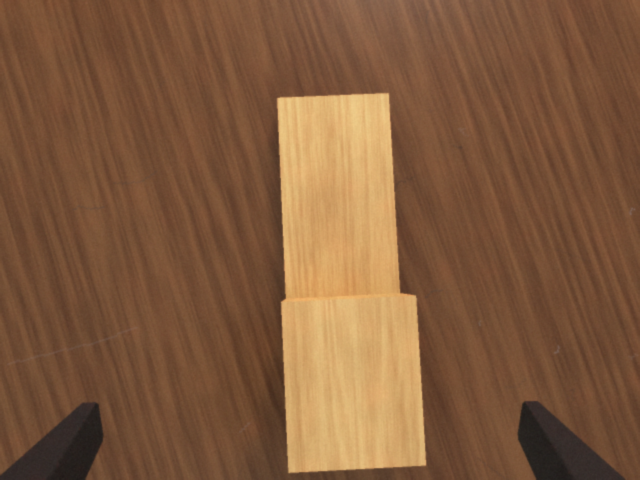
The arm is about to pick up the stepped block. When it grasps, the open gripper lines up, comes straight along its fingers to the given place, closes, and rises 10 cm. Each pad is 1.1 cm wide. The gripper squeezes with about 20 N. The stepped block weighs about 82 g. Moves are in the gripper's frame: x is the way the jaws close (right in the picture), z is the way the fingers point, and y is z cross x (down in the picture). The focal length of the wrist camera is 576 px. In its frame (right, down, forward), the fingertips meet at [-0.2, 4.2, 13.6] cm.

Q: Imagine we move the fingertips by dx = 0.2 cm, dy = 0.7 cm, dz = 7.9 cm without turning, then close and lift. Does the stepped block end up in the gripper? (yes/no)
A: yes

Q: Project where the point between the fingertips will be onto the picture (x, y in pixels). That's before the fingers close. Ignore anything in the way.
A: [317, 296]

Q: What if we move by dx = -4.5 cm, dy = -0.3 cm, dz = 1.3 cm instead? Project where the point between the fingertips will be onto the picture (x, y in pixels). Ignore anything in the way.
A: [134, 377]

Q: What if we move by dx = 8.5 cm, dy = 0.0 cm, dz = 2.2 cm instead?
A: [619, 365]

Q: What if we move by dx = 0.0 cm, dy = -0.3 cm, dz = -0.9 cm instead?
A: [311, 434]

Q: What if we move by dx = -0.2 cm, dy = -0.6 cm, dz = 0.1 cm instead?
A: [301, 396]
